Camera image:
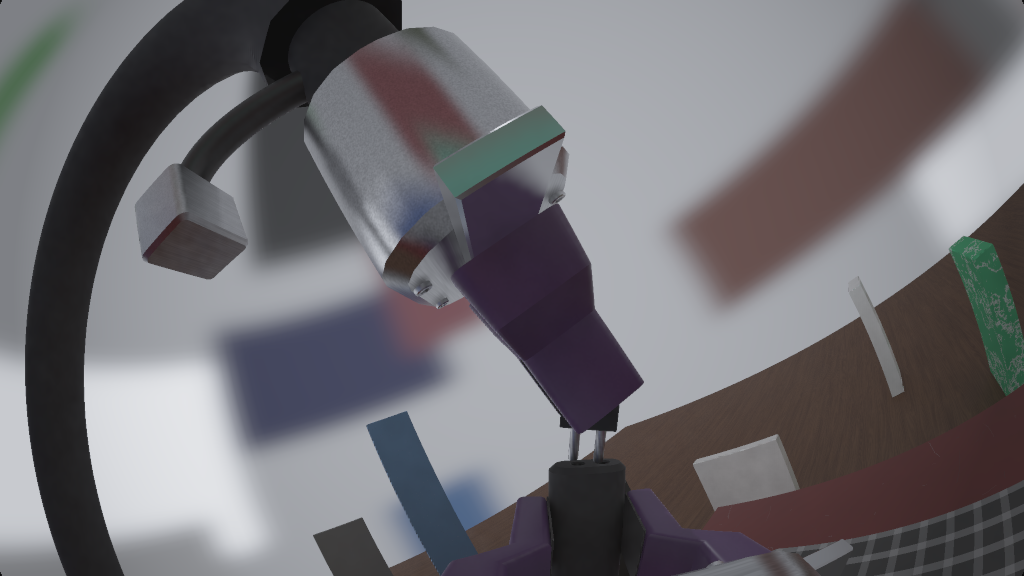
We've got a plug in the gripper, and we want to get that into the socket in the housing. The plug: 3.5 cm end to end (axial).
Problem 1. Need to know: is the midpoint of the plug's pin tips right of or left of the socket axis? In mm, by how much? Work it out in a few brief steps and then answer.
Tip at (585, 459), socket at (590, 462)
Gap along the axis ≈ 0.9 mm
Pushed straight in, it lands at (585, 462)
Its miss has a component of 5.0 px left
Scale that way ≈ 3.15 px/mm
Offset = 5.0 / 3.15 = 1.6 mm
Final answer: left, 1.6 mm
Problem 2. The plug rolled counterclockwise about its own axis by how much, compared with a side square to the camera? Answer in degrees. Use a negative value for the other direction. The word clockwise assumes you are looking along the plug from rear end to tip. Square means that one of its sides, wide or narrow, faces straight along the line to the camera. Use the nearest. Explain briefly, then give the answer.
Across its tip, its midline runs from (568, 457) to (602, 460)
Square to the camera, that would run from (568, 458) to (602, 460)
So it's rolled about 2° clockwise
Final answer: -2
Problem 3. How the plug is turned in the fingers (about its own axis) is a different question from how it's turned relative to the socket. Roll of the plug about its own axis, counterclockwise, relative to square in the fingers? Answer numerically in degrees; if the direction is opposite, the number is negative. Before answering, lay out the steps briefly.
Across its tip, its midline runs from (568, 457) to (602, 460)
Square in the fingers, that would run from (568, 460) to (602, 458)
So it's rolled about 18° clockwise
Final answer: -18
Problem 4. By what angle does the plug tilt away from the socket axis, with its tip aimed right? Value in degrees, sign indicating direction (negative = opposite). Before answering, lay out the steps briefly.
Tip at (585, 459)
10 mm back along its center line: (588, 431)
If it were straight, that would be at (585, 429)
The difference has a component of 2.6 px right
At about 3.2 px/mm, that's 2.6 / 3.2 = 0.8 mm
Its rear end leans asin(0.8 / 10) = 5° that way, so its tip points left
Final answer: -5
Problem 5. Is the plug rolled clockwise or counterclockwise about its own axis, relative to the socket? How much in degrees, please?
clockwise, 14 deg
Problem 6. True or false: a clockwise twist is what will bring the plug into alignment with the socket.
False
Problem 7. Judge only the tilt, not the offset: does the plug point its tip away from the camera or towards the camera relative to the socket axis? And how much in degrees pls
away, 15 deg
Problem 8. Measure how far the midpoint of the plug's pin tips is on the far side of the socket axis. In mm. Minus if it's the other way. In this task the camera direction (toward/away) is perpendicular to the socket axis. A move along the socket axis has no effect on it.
0.7
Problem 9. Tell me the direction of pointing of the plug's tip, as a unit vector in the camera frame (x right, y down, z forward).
[-0.02, 1.00, 0.05]
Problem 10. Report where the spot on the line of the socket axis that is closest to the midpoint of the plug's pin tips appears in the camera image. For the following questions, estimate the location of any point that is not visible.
(590, 459)
